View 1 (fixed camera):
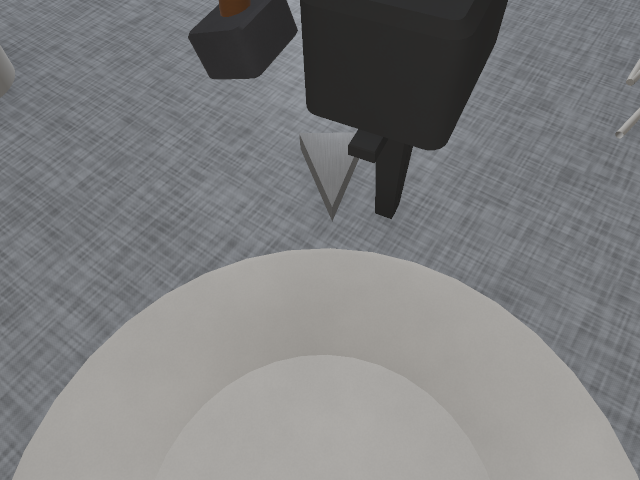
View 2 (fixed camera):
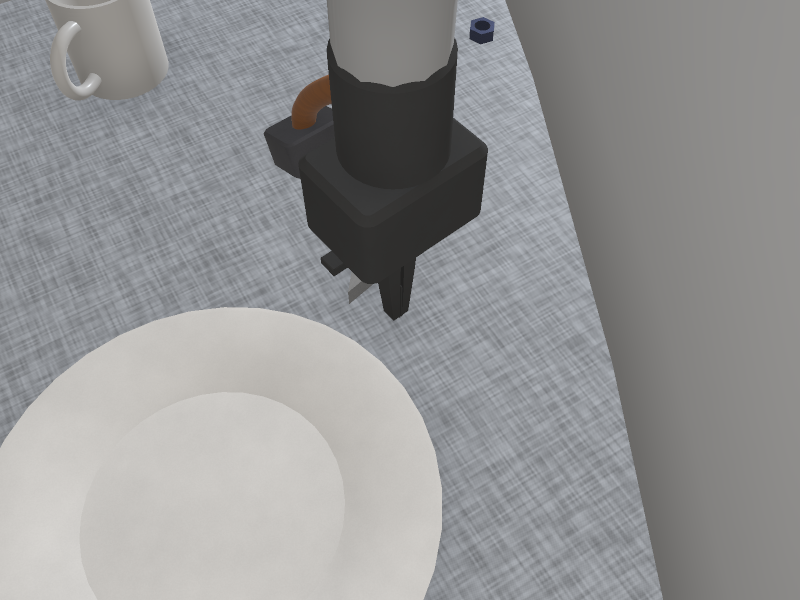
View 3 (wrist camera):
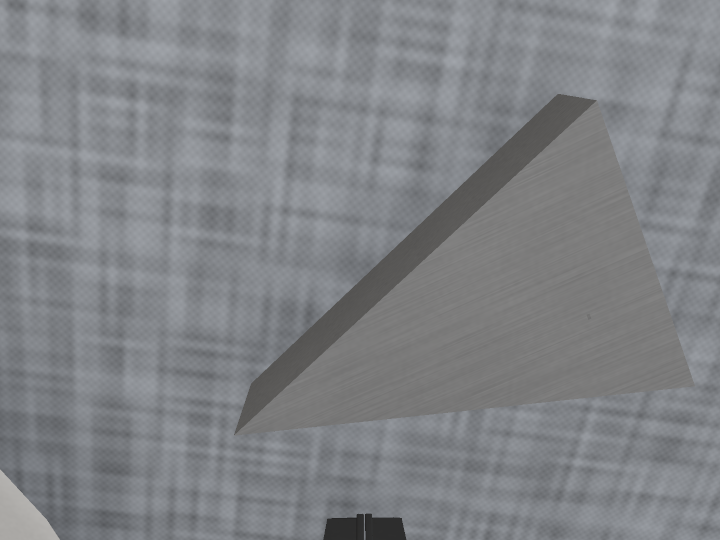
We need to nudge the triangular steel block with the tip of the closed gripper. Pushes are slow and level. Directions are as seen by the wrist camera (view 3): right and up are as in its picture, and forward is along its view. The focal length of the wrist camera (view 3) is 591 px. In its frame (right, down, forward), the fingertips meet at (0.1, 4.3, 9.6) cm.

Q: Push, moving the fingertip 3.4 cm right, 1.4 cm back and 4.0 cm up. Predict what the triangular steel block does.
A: It slides, and turns counterclockwise by about 20° (seen from above).

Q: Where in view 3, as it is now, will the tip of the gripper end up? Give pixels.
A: (614, 295)

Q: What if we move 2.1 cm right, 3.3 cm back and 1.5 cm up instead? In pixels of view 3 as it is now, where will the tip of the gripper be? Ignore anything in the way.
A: (567, 534)
